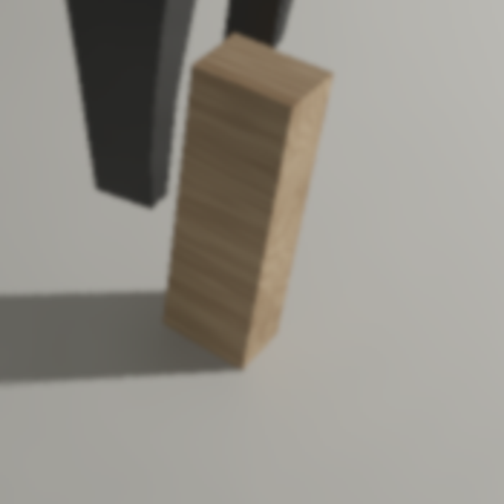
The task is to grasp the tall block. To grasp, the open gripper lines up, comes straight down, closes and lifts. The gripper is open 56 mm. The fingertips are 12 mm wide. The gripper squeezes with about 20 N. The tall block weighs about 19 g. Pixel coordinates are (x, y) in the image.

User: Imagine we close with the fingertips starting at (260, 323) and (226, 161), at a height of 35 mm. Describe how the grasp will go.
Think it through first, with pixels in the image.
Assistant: Way in: clear.
The fingers overlap it by 44 mm from their tips.
Width at the pads: 27 mm
Once gripped, the pads press on it head-on.
Weight: about 19 g
Center of mass: (238, 212), 1 mm horizontally from the middle of where it's gripped
The pads can hold that.
Answer: It's held firmly, and lifts cleanly.
